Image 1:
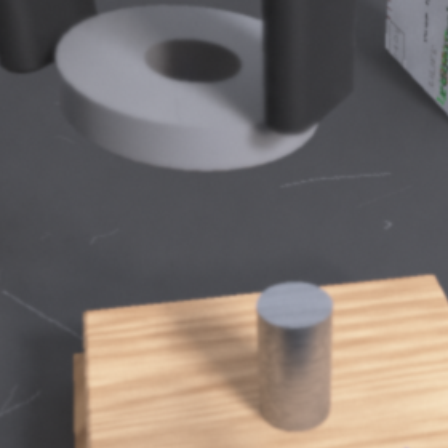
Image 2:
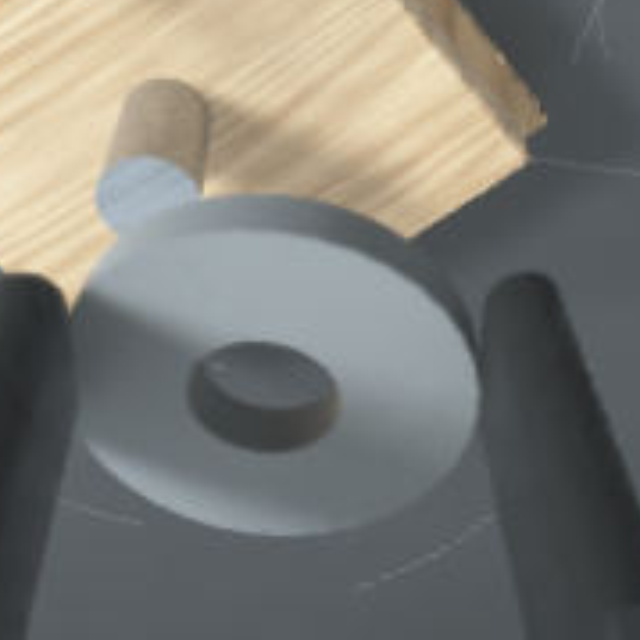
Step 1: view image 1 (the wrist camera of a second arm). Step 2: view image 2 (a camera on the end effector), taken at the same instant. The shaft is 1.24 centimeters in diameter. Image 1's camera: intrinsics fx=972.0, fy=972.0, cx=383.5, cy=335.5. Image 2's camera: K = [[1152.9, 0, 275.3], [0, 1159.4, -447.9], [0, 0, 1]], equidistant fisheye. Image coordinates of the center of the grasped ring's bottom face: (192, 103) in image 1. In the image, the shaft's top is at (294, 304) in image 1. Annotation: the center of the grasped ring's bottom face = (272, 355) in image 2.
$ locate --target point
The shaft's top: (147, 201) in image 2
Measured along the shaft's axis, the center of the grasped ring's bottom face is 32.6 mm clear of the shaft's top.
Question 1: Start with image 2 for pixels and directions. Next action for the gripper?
Tilt the grasped ring's back end 6.4° to the right, pivoting on its leading end. Shift the grasped ring 14 mm to the left and 4 mm away from the viewer. Then slide it straight on.
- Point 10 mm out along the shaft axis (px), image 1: (294, 252)
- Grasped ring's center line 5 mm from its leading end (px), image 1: (193, 71)
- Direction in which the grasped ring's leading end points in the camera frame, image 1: [-0.15, 0.75, 0.65]
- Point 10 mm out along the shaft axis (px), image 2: (137, 246)
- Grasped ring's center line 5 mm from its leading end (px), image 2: (265, 388)
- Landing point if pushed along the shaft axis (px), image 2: (275, 186)
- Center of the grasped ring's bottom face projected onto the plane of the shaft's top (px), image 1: (206, 289)

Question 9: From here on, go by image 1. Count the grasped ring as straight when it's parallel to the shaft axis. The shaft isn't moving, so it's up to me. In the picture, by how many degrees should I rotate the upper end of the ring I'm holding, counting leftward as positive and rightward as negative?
5.5°

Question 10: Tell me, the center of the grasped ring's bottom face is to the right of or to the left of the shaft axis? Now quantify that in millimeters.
Left, 14 mm
